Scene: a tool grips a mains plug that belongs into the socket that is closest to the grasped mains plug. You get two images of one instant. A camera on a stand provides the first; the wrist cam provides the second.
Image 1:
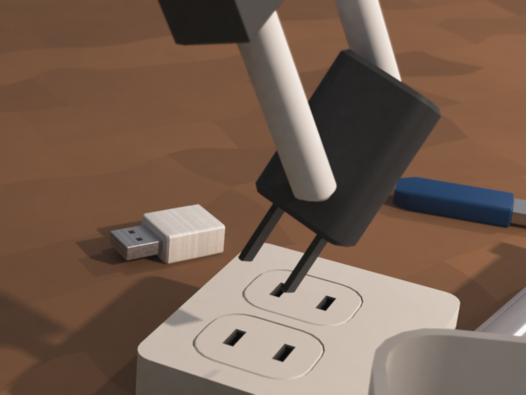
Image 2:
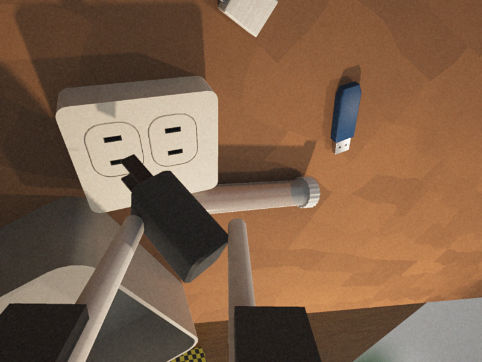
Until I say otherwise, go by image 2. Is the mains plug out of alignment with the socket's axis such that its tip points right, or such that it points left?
left
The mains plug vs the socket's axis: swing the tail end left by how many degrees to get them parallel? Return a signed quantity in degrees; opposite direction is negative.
25.2
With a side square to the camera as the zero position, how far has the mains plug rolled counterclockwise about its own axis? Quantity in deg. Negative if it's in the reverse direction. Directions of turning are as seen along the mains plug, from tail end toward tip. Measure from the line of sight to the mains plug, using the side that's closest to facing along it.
-22.0
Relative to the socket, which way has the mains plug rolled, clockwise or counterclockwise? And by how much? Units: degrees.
clockwise, 4.2 degrees
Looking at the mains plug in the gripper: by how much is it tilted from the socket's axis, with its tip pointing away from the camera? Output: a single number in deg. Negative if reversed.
-20.0
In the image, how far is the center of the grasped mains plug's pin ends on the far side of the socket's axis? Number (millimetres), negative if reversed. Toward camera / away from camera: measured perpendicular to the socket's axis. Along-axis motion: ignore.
-2
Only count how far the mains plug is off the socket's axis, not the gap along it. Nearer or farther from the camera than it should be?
nearer
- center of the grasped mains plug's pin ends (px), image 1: [265, 276]
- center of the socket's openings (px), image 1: [259, 345]
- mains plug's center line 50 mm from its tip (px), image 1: [385, 93]
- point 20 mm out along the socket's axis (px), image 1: [266, 269]
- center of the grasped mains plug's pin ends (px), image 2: [127, 166]
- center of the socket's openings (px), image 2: [115, 150]
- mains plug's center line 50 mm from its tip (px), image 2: [202, 254]
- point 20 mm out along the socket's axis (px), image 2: [119, 176]
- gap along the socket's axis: 16 mm
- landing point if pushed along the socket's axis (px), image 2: [123, 146]
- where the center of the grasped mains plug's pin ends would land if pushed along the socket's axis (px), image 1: [259, 336]
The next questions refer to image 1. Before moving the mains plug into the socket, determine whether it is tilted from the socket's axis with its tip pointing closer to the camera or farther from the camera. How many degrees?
closer, 16.7 degrees
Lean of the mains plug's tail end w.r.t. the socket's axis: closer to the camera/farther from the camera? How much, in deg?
farther, 16.7 degrees
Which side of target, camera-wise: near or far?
Far.
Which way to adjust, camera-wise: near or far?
Near.
